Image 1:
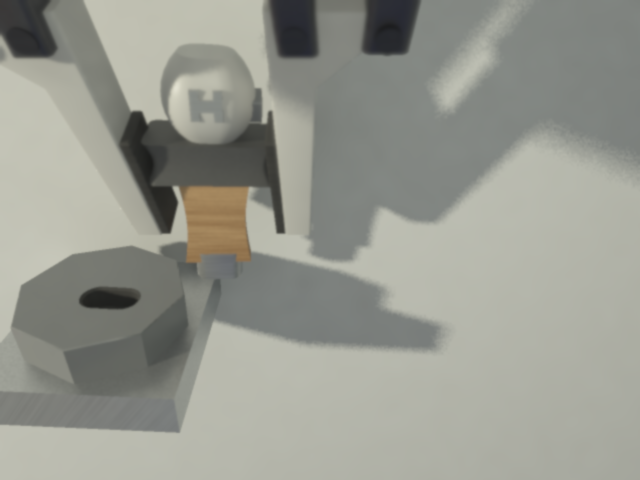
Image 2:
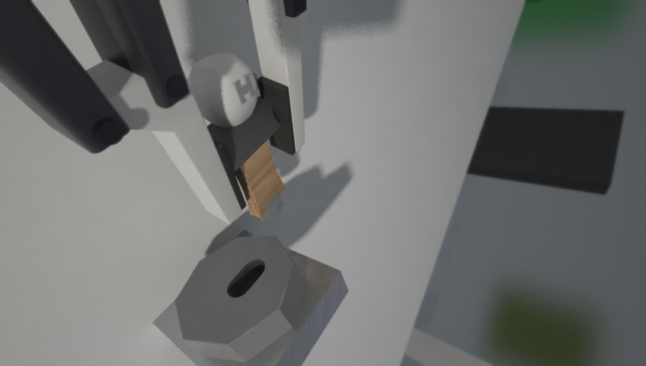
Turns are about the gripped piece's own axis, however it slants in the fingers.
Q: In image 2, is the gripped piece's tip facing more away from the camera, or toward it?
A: away
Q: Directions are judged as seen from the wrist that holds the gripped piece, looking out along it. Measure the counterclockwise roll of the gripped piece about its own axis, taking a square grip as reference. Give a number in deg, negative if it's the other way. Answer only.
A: 7
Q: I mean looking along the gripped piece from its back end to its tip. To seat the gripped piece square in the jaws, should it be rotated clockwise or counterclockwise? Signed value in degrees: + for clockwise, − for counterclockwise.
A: 7
